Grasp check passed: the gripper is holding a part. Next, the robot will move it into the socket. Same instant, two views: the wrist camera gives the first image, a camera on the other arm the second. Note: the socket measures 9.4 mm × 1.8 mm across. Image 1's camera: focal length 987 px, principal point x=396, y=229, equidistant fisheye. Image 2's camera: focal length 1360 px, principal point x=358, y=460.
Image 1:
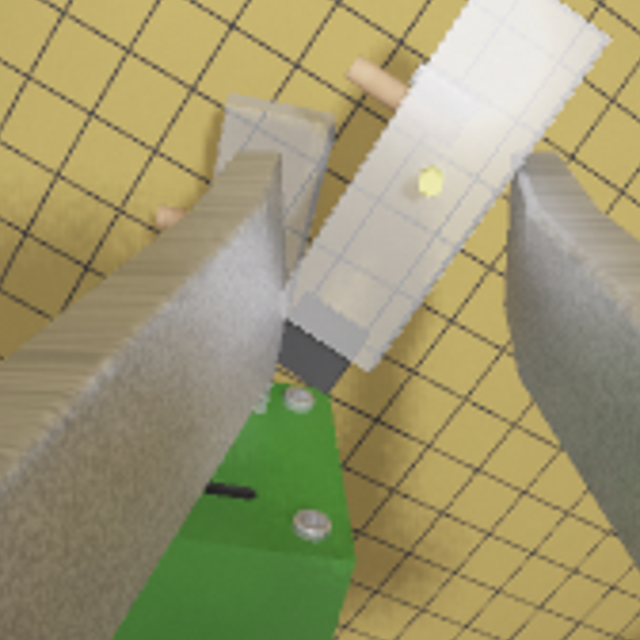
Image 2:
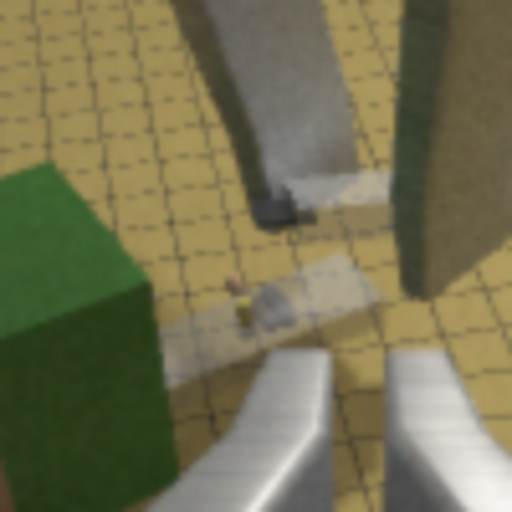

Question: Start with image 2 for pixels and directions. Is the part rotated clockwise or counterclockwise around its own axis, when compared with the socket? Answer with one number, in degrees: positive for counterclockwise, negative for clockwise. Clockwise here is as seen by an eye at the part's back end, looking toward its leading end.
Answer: -16
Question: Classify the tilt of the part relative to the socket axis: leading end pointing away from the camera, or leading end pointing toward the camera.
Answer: away
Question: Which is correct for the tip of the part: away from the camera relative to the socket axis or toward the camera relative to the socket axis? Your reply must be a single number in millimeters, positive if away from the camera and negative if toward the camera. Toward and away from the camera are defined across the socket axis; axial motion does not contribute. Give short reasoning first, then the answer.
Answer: Image 2: leading end at x=253, y=215, socket at x=107, y=275
Image 1: leading end at x=296, y=373, socket at x=219, y=489
Let g be the gap along the axis, d the offset away from image 2's camera, and s the offset downward in image 2
s ≈ -0.7 mm
In image 2 it looks 23.9 mm out along the axis: 0.97 g - 0.26 d = 23.9
In image 1 it looks 6.3 mm across the axis (right is positive): -0.83 d + 0.56 s = 6.3
Solving: g = 22.5 mm, d = -8.1 mm
Answer: -8.1
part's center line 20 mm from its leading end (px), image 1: x=390, y=236
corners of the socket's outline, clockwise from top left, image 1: x=185, y=480, x=252, y=490, x=253, y=498, x=184, y=488
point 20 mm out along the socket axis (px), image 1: x=245, y=361
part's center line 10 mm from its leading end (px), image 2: x=317, y=209
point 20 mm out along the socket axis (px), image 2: x=223, y=231
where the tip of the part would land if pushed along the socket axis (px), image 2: x=119, y=266
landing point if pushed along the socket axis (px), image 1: x=262, y=521
